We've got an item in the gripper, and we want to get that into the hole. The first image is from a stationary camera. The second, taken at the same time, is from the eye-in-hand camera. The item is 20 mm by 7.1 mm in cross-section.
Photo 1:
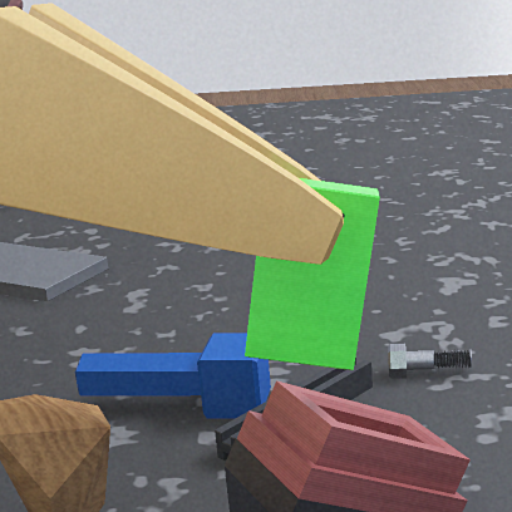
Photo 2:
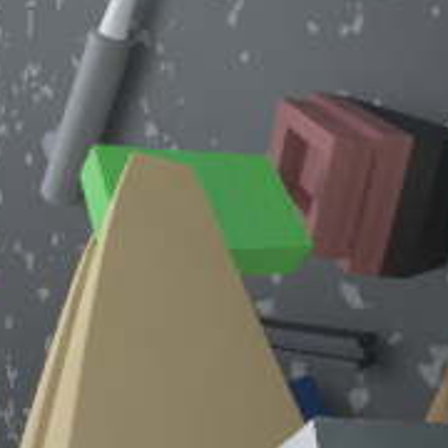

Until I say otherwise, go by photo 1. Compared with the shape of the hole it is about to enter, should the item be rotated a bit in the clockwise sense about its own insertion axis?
No

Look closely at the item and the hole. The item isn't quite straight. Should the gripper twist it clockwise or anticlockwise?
anticlockwise

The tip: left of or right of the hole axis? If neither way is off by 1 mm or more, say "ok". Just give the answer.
left

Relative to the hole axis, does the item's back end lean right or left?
left

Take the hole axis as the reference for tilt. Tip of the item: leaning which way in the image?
Right

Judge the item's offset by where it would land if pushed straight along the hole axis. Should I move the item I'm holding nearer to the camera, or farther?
I should move it farther.

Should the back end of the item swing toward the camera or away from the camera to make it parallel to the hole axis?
away

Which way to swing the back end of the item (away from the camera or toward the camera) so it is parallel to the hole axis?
away
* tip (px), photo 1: [299, 357]
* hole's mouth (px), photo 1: [374, 420]
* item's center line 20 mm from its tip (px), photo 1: [313, 253]
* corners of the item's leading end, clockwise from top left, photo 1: [247, 344], [352, 357], [353, 370], [244, 357]
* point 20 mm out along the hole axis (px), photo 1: [414, 327]
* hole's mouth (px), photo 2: [292, 169]
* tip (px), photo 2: [281, 212]
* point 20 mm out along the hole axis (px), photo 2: [192, 157]
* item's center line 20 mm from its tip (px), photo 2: [175, 211]
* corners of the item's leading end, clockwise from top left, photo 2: [270, 155], [315, 246], [294, 272], [252, 182]
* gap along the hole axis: 7.6 mm
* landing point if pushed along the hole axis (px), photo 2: [323, 216]
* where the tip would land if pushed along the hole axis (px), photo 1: [284, 394]

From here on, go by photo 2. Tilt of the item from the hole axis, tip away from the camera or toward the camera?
away

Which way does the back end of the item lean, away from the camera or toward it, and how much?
Toward the camera, 16.9 degrees.
